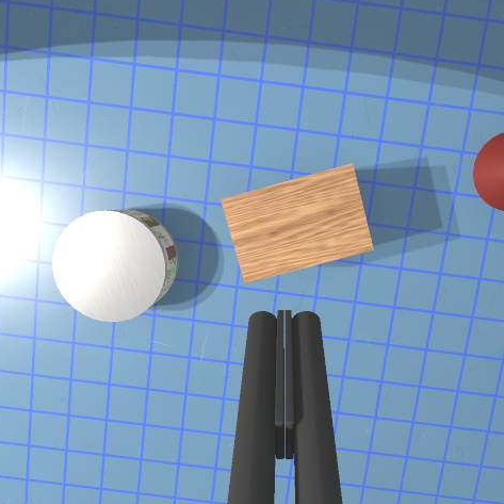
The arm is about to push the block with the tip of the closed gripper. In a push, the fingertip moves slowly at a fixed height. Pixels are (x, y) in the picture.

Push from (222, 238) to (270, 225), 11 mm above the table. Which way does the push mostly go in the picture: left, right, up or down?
right

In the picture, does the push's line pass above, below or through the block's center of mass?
Through it

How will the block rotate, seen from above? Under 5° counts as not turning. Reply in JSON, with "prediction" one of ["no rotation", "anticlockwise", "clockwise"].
{"prediction": "no rotation"}
